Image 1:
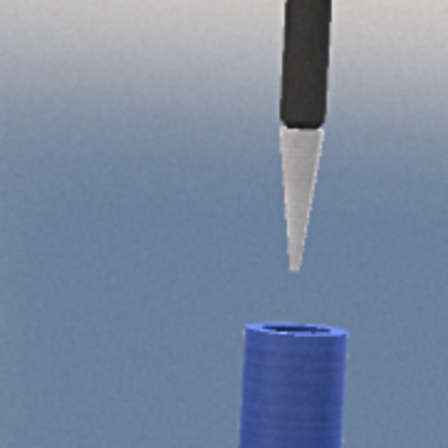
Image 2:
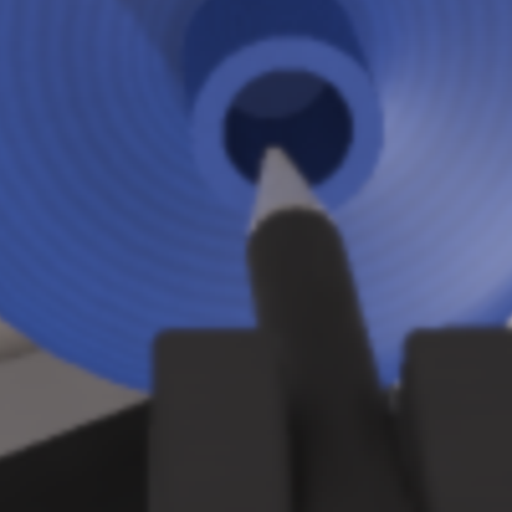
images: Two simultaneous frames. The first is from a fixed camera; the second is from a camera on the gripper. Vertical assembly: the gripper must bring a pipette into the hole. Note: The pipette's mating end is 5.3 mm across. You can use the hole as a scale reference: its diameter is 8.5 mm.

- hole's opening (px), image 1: [296, 329]
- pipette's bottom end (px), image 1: [294, 270]
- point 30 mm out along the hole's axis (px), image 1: [310, 79]
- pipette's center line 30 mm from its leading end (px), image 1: [307, 17]
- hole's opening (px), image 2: [287, 131]
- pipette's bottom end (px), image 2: [274, 155]
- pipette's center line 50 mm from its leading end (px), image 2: [347, 497]
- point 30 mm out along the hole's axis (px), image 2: [326, 296]
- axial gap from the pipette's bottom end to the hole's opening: 7.2 mm
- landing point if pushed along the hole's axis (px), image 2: [267, 121]
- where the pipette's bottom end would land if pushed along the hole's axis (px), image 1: [291, 330]
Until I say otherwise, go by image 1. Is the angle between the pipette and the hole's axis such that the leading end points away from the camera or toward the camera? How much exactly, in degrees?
0 deg
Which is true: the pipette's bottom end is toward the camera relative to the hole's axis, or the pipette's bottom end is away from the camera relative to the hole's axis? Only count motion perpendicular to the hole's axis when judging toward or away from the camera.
toward
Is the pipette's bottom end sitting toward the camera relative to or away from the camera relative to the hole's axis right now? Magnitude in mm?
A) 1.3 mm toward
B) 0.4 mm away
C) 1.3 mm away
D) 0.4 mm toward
A
